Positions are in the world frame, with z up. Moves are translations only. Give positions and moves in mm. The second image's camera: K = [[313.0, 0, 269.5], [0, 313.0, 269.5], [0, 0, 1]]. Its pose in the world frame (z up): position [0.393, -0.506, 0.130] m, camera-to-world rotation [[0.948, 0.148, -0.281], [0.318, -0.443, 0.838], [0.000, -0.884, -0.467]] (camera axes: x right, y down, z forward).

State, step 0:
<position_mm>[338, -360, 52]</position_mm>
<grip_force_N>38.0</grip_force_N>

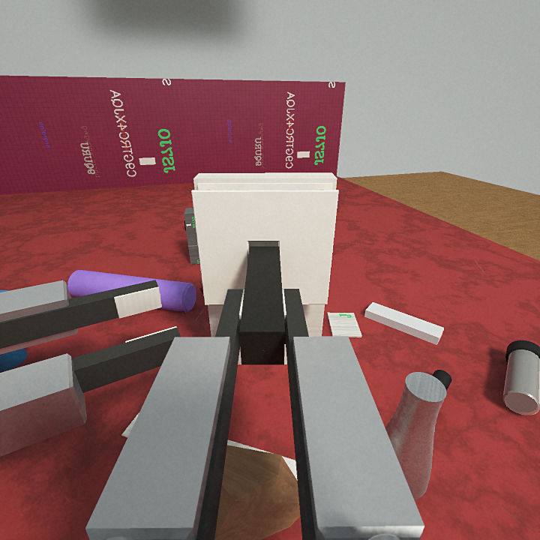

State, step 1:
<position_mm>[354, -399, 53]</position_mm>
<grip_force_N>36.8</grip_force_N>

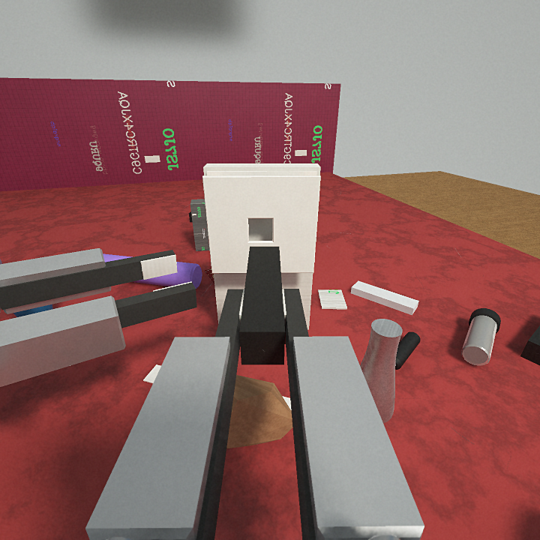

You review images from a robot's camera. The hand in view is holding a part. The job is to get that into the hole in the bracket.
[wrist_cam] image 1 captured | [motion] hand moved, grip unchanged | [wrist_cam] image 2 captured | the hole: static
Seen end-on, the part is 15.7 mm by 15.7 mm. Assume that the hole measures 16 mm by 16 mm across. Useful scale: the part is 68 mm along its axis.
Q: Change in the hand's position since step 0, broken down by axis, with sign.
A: [16, -39, 1]

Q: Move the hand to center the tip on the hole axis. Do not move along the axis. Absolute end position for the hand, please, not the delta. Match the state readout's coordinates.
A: [351, -400, 53]

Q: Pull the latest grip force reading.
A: 36.8 N
